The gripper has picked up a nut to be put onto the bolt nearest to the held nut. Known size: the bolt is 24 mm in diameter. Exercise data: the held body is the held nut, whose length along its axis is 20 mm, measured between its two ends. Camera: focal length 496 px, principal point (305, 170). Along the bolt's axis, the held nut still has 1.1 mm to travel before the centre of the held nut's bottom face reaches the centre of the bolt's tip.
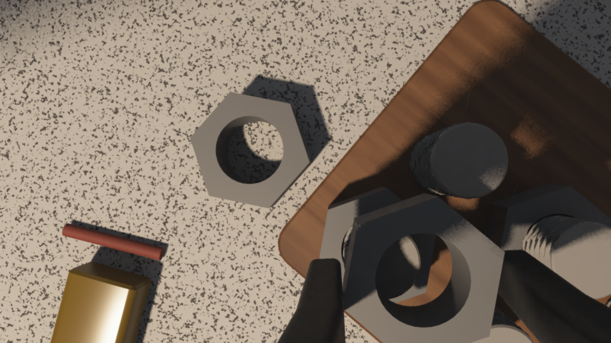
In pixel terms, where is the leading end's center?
(410, 265)
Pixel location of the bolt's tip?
(382, 262)
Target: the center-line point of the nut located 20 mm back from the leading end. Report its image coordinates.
(422, 280)
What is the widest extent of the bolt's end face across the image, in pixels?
72 px
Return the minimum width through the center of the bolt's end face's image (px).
70 px
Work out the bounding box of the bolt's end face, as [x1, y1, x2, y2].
[347, 227, 418, 298]
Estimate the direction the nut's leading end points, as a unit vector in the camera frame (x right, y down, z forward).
[0.06, 0.00, 1.00]
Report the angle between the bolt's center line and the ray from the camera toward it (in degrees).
12 degrees
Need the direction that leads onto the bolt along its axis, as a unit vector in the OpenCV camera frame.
[0.06, 0.00, 1.00]
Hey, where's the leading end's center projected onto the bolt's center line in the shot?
(383, 263)
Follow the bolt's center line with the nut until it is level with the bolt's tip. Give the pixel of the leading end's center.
(410, 264)
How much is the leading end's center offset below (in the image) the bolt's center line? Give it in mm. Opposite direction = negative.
1
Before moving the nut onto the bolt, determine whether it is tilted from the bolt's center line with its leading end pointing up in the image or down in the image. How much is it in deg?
0 degrees
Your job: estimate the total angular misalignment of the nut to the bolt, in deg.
0 degrees
